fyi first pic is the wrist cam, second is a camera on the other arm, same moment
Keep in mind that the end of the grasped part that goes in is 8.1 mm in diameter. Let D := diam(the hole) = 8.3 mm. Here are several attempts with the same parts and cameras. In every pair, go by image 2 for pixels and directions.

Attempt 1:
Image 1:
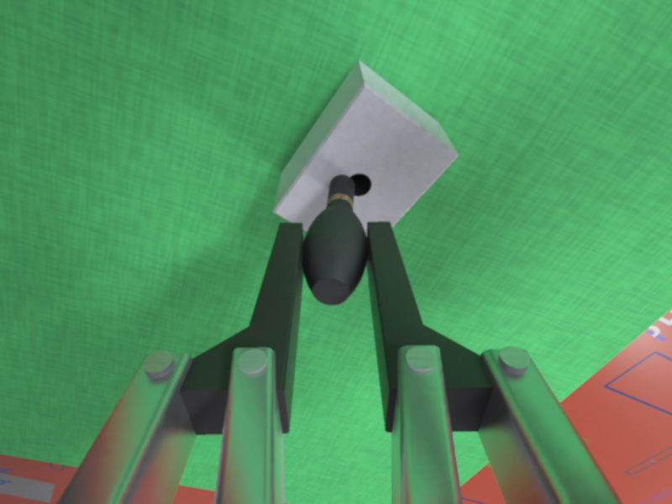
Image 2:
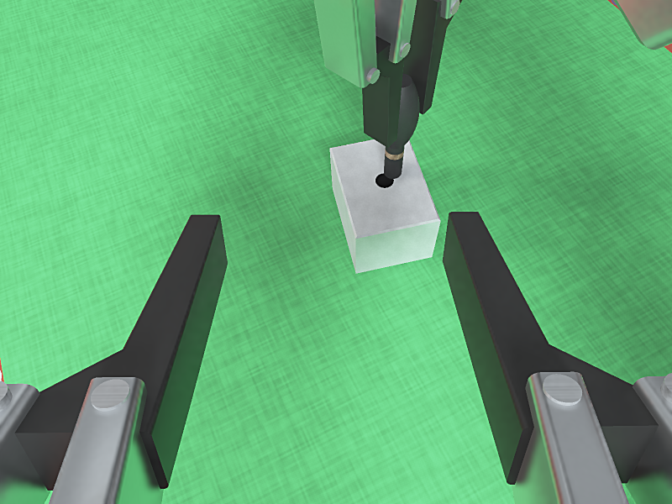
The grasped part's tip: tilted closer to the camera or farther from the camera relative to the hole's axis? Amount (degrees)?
5° closer
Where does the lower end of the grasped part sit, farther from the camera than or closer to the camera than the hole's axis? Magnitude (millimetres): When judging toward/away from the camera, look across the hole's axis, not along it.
4.4 mm farther
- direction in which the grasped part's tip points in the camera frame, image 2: [0.03, 0.57, 0.82]
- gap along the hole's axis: 0.5 mm

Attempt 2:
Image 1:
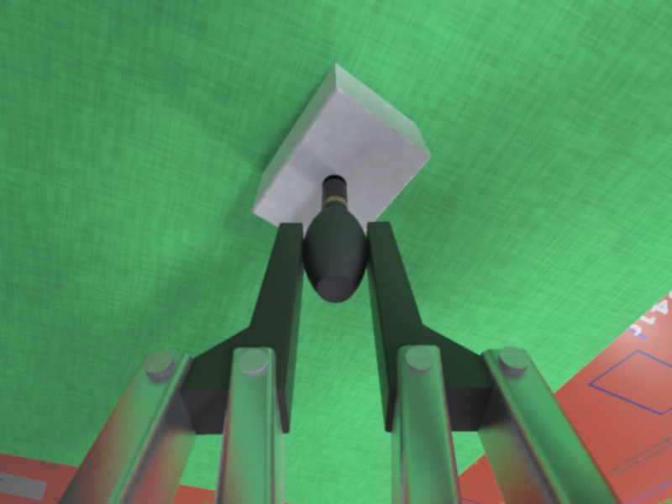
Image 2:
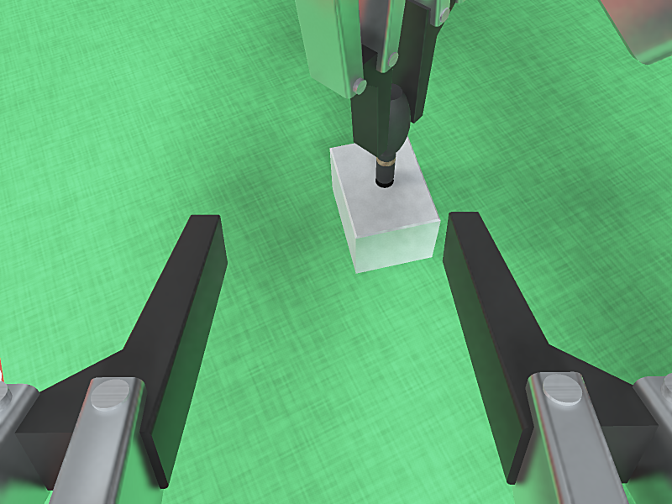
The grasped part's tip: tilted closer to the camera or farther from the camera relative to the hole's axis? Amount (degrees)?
0°
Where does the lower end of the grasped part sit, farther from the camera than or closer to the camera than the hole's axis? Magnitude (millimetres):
0.0 mm
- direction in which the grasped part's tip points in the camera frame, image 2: [0.04, 0.50, 0.87]
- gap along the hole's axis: 2.7 mm

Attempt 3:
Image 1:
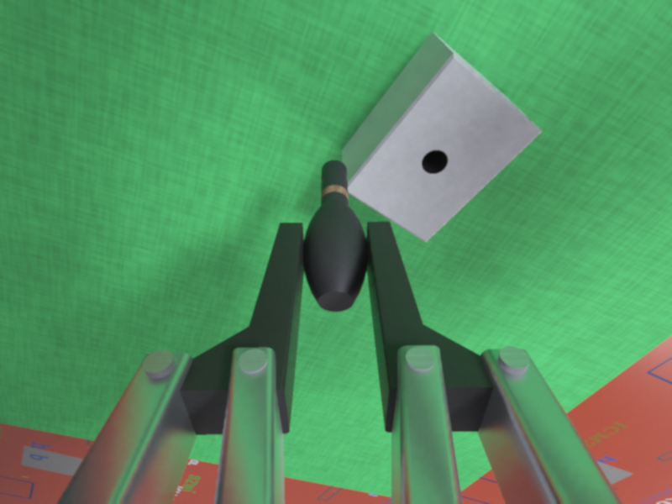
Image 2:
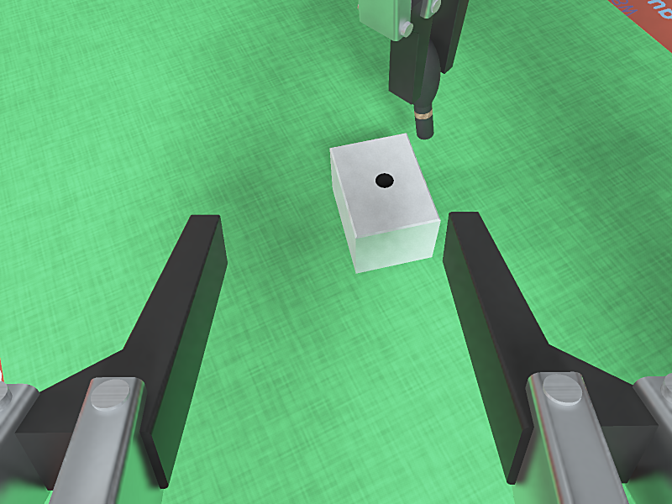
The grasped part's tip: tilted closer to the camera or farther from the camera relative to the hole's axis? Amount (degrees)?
6° closer
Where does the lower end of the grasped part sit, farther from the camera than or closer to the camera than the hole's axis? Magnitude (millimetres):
27.5 mm farther
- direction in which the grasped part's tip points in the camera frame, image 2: [0.20, 0.59, 0.78]
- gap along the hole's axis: 2.3 mm

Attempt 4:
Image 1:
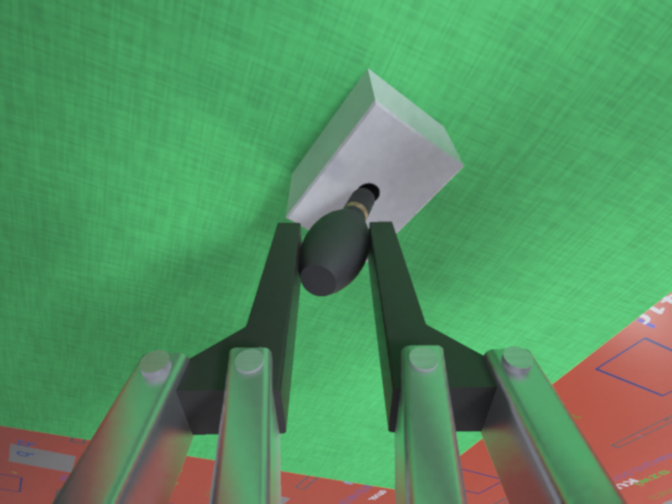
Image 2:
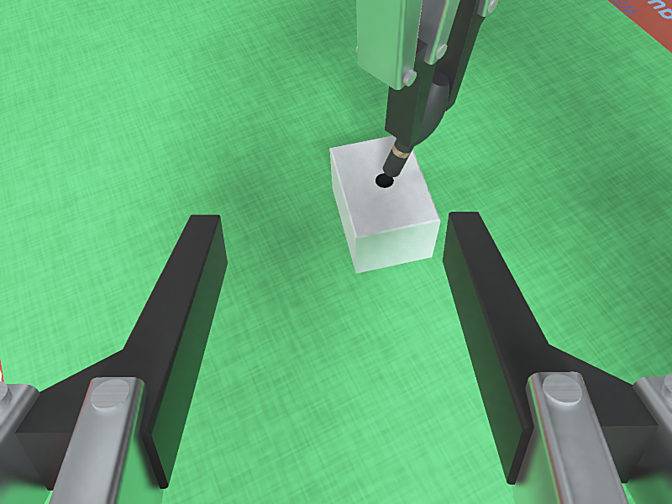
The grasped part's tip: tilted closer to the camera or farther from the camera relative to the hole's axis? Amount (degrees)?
7° closer
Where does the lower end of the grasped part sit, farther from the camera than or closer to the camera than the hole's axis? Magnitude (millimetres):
0.9 mm farther
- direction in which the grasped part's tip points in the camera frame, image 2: [-0.26, 0.56, 0.79]
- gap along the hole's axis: 6.2 mm

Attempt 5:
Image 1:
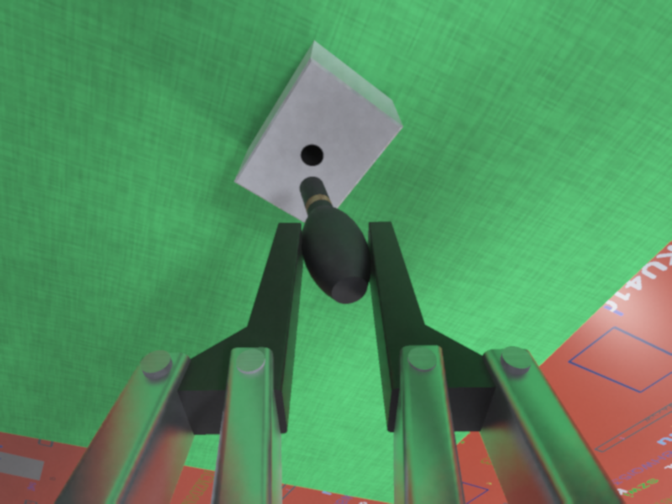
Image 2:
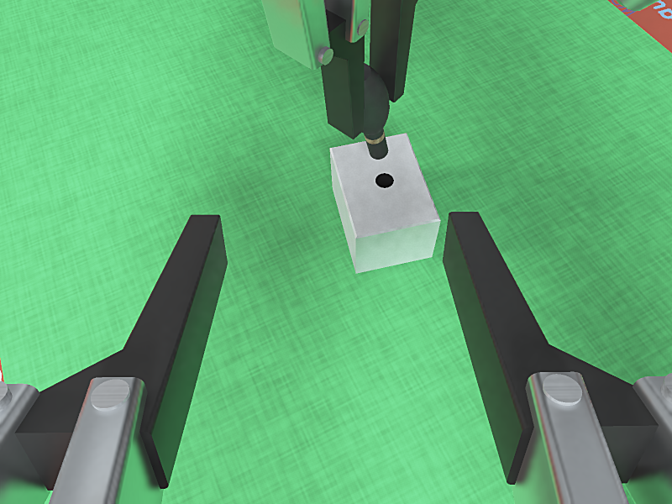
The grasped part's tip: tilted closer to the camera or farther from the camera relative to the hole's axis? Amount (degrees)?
9° farther
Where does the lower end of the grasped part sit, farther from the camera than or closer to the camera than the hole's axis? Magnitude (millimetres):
2.0 mm farther
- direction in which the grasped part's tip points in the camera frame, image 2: [0.21, 0.37, 0.91]
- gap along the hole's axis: 17.0 mm
